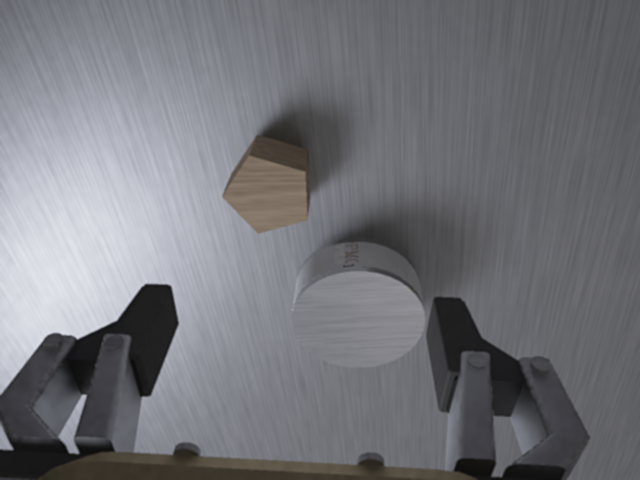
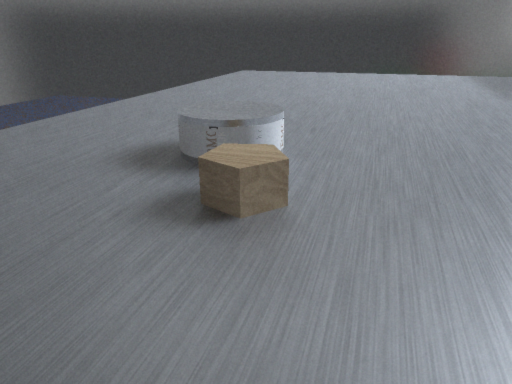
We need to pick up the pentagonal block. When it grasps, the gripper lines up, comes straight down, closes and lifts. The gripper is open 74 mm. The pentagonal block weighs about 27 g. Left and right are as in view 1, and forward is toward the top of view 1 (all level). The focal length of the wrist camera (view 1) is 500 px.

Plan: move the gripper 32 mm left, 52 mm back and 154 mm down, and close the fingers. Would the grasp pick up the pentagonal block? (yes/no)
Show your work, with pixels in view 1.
Open fingertips: (209, 194) and (331, 199)
Their height above the table: 6 mm
Way in: clear.
The fingers overlap it by 22 mm from their tips.
Width at the pads: 43 mm
Once gripped, the pads press on it about 20° from head-on.
Weight: about 27 g
Center of mass: (271, 184), 13 mm horizontally from the middle of where it's gripped
The pads can hold that.
Answer: yes
